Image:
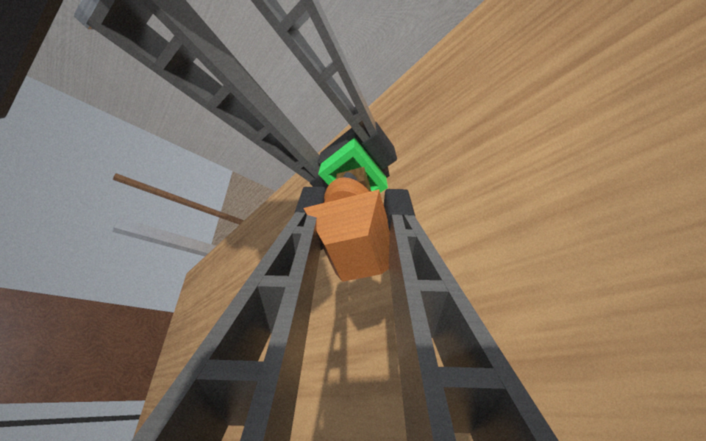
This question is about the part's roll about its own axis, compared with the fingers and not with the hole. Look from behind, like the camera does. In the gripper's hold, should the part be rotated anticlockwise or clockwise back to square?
It should be rotated clockwise by 18 degrees.
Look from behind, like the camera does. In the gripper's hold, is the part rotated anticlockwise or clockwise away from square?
It's rotated anticlockwise by 18 degrees.
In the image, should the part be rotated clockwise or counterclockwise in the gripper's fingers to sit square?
clockwise
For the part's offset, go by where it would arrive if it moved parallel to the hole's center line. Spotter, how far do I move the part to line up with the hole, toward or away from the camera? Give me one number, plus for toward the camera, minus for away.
+1.3 mm
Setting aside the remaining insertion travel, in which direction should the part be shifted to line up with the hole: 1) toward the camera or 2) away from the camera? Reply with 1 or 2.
1
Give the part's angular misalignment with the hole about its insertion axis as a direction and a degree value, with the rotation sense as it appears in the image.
clockwise 22 deg
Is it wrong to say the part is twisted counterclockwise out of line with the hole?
Yes
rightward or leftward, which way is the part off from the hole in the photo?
rightward
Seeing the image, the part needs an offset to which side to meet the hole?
The left
